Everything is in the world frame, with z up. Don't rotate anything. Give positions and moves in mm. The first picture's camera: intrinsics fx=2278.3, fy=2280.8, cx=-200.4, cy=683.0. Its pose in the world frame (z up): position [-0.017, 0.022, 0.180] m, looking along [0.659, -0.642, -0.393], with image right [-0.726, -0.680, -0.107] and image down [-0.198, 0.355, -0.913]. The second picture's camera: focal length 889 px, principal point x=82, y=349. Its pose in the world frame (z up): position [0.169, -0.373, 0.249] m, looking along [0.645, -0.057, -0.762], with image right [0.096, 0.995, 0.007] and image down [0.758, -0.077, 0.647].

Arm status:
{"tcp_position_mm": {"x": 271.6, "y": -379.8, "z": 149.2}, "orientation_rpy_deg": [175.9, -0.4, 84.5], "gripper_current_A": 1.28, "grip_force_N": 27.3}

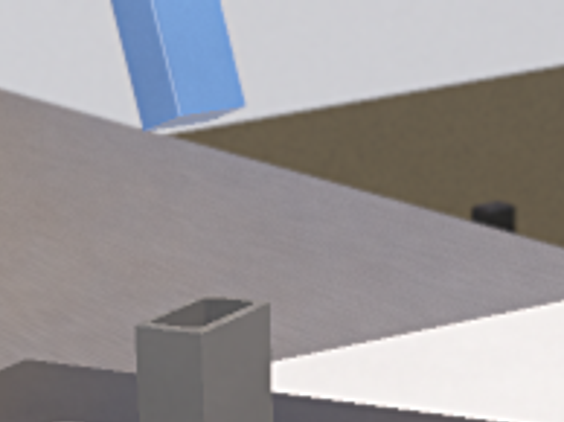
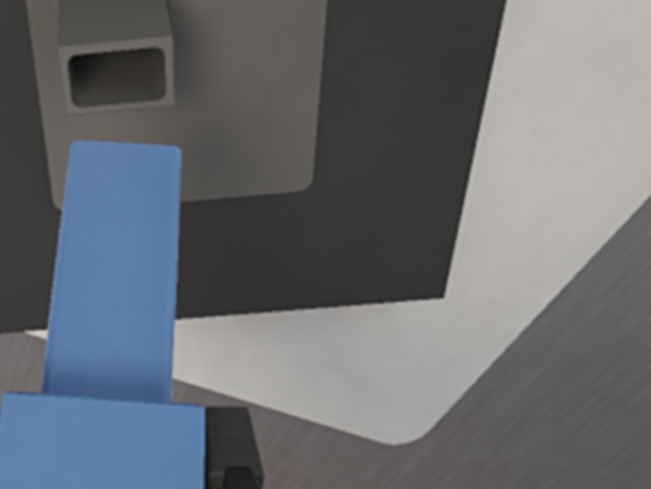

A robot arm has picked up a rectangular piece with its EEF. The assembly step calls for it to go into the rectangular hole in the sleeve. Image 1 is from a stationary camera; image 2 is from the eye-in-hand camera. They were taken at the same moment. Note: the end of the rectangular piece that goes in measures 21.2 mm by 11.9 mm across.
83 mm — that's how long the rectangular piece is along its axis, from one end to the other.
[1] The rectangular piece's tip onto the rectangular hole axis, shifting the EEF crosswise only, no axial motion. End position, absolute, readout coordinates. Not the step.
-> {"x": 271.5, "y": -379.8, "z": 149.2}
